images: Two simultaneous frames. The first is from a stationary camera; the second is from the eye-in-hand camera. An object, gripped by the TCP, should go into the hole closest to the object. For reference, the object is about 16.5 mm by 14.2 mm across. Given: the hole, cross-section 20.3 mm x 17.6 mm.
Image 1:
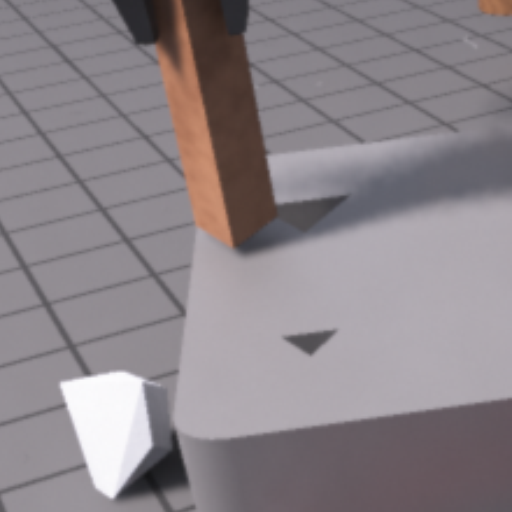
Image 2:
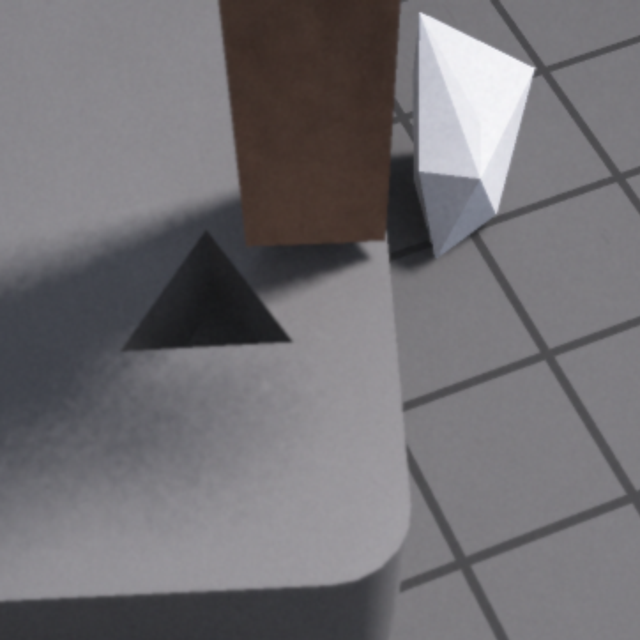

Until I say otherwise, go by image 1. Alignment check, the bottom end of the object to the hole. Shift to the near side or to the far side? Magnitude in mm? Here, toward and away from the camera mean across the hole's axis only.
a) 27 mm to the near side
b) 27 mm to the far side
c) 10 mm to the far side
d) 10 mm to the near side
c
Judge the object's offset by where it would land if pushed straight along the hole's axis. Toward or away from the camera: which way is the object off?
Toward the camera
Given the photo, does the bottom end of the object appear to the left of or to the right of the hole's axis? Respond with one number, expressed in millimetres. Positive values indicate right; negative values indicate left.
-14
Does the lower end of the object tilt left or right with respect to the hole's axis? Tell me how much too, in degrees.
0°
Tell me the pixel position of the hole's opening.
(304, 210)
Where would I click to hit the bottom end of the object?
(236, 231)
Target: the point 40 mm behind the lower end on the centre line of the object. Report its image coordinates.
(193, 26)
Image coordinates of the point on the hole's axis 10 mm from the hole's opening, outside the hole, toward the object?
(295, 164)
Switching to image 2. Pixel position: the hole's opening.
(206, 306)
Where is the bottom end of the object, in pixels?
(314, 214)
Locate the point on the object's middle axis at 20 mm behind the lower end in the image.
(311, 64)
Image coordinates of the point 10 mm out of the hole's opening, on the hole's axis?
(195, 244)
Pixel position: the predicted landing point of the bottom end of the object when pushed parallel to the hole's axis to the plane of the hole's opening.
(315, 226)
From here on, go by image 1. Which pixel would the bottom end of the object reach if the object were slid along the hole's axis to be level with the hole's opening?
(238, 240)
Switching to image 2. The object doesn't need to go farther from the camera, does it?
No, it doesn't.
